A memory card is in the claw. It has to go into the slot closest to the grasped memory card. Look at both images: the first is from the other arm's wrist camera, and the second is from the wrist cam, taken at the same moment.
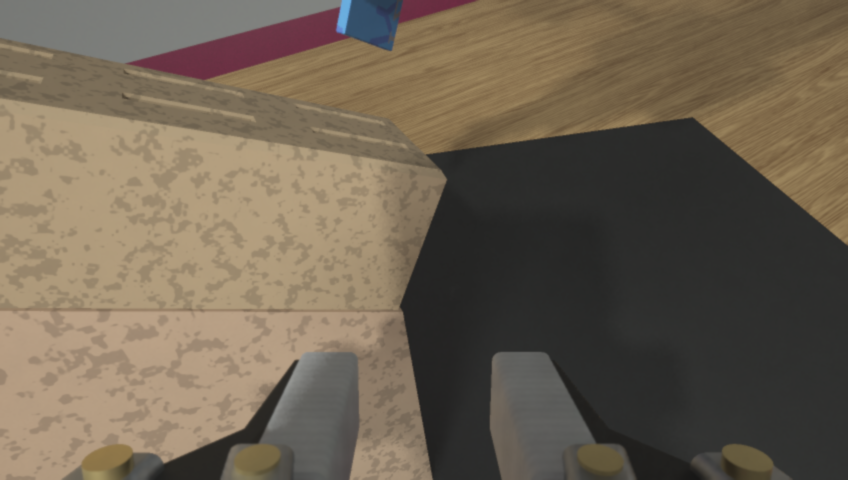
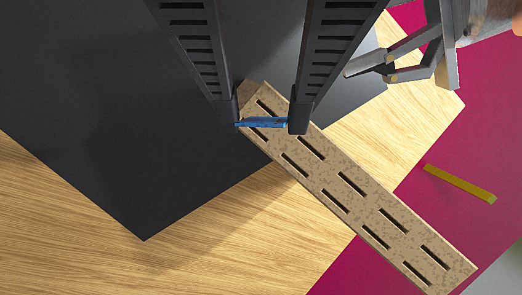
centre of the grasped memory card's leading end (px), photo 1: (366, 42)

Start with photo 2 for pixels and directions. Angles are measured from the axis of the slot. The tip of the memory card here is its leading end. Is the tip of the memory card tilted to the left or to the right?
The tip is tilted to the right.

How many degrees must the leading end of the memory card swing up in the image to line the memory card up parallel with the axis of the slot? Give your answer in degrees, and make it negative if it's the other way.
-8

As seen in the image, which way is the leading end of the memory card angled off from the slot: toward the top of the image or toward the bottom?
top
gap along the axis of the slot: 21.7 mm
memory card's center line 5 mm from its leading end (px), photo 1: (371, 20)

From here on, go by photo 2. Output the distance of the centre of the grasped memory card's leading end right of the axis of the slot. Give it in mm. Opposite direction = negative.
0.8

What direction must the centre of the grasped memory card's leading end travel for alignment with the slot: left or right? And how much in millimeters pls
0.8 mm left
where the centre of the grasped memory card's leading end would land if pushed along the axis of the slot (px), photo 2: (270, 119)
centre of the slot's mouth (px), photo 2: (269, 112)
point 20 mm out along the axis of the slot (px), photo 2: (268, 109)
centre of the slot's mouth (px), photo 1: (361, 138)
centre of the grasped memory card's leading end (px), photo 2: (269, 118)
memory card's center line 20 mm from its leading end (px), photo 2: (263, 122)

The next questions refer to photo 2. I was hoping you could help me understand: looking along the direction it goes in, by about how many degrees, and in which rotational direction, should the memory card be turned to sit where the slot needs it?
40° clockwise

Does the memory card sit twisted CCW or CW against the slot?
It sits twisted 40° CCW.
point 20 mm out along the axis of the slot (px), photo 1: (385, 58)
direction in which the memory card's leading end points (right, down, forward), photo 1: [-0.24, 0.94, 0.26]
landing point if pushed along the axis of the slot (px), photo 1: (342, 130)

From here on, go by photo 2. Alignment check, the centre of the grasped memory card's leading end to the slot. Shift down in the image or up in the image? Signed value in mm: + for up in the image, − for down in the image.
5.2

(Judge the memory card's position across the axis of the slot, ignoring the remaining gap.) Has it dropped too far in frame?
Yes
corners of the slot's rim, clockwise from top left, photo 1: (312, 127), (403, 144), (407, 148), (315, 132)

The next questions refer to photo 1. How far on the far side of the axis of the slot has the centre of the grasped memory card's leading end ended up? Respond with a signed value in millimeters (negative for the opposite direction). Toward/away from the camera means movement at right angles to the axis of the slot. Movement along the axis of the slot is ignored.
1.6

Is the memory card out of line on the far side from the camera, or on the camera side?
On the far side from the camera, 1.6 mm.
